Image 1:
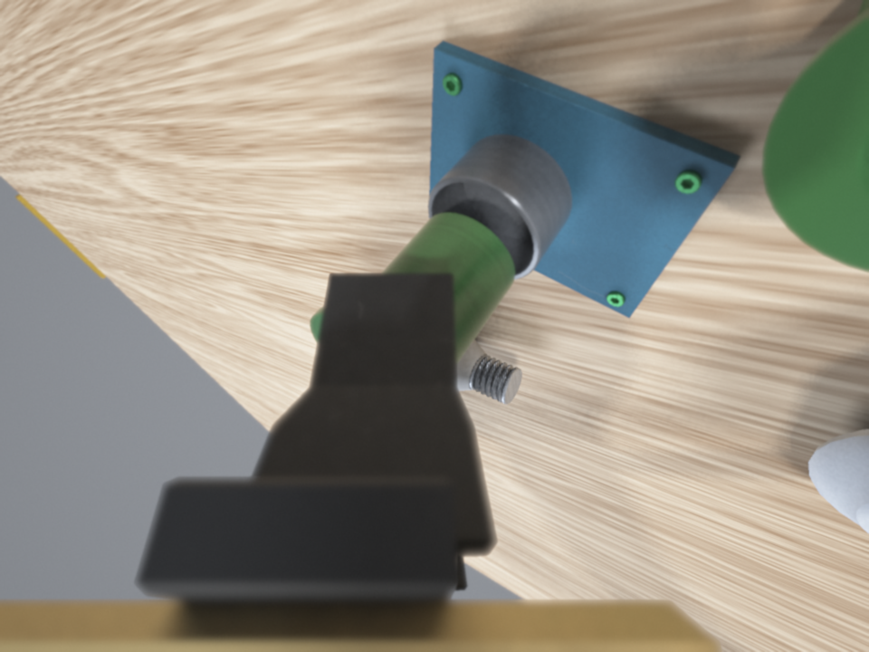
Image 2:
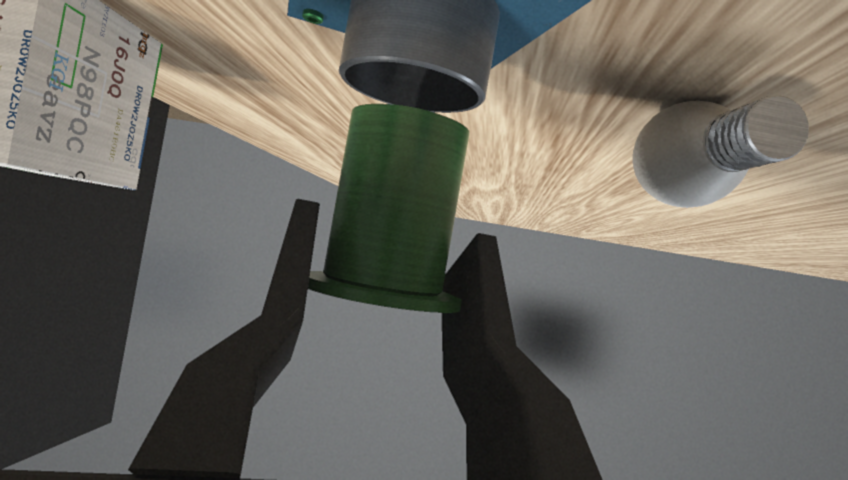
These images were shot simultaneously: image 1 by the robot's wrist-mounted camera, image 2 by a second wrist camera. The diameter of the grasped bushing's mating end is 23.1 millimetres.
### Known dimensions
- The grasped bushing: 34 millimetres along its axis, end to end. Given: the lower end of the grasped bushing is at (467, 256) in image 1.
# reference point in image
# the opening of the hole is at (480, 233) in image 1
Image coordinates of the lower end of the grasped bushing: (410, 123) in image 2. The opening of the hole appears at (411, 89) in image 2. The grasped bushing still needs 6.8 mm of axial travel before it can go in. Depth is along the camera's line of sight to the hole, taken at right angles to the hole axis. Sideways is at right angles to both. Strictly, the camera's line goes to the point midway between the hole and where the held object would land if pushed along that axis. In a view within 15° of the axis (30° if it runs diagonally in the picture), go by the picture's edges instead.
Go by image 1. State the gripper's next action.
It's lined up and straight, so guide it straight in.
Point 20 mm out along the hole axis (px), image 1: (431, 293)
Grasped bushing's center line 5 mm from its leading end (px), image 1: (455, 271)
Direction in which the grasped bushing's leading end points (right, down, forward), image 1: [0.54, -0.71, 0.45]
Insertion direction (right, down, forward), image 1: [0.54, -0.71, 0.45]
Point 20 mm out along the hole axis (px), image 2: (394, 190)
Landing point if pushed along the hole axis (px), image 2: (416, 89)
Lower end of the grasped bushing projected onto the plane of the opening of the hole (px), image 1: (483, 237)
